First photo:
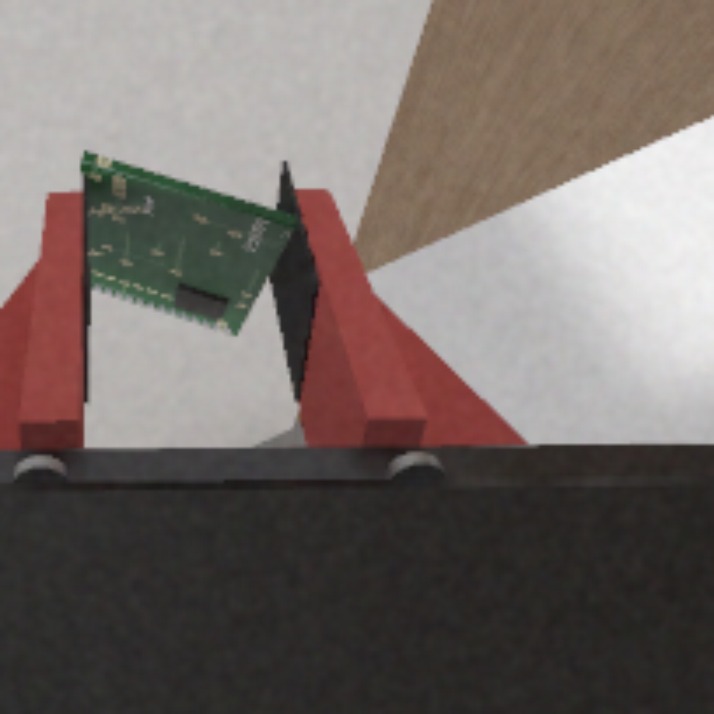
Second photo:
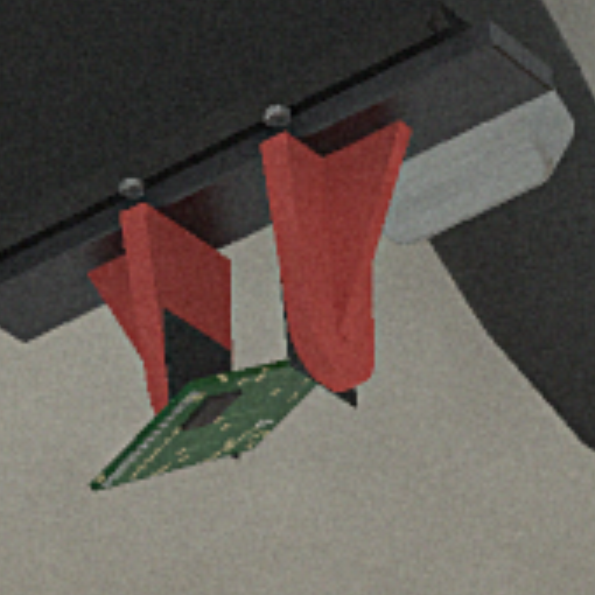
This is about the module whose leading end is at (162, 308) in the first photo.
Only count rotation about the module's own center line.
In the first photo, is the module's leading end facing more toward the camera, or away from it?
Away
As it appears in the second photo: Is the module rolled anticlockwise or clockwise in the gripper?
Anticlockwise
